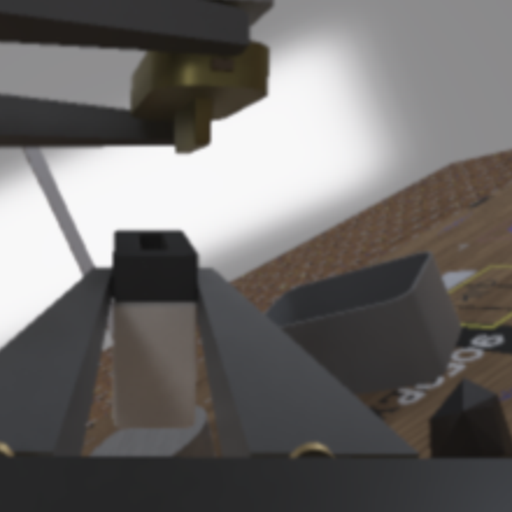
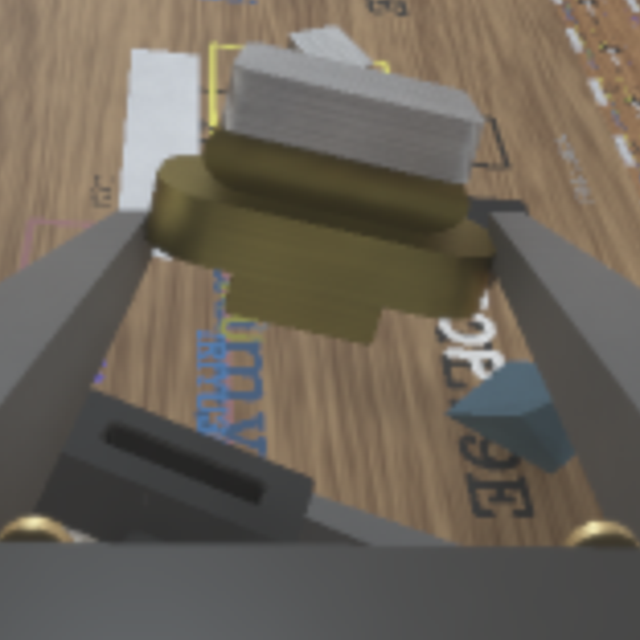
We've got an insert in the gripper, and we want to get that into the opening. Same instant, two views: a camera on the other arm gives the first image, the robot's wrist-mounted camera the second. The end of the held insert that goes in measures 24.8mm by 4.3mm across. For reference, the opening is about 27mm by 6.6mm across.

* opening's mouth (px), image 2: (185, 462)
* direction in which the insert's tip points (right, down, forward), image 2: [-0.23, 0.94, 0.24]
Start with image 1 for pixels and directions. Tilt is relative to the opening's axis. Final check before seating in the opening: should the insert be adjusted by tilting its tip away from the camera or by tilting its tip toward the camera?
It should be adjusted by tilting its tip 8° away from the camera.
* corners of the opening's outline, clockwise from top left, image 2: (113, 421), (266, 484), (259, 504), (101, 439)
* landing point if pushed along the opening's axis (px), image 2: (246, 454)
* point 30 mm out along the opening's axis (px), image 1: (152, 130)
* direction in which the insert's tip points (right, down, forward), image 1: [-0.02, 1.00, 0.08]
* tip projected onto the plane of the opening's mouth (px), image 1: (189, 246)
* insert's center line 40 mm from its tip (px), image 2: (356, 88)
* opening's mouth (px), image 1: (151, 241)
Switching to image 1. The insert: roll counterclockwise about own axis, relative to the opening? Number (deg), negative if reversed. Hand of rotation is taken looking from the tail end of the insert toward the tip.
6
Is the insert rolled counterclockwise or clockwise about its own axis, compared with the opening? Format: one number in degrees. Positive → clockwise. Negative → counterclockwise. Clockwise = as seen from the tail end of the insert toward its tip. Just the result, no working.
-6
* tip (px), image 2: (298, 325)
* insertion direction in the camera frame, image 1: [-0.01, 0.98, 0.21]
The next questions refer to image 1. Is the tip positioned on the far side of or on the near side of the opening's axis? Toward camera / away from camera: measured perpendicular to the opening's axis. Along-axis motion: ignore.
near side
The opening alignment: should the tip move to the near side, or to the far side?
far side
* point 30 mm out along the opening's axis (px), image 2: (247, 299)
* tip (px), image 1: (191, 150)
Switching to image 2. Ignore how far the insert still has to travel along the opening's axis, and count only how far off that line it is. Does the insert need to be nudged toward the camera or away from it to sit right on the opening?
Toward it
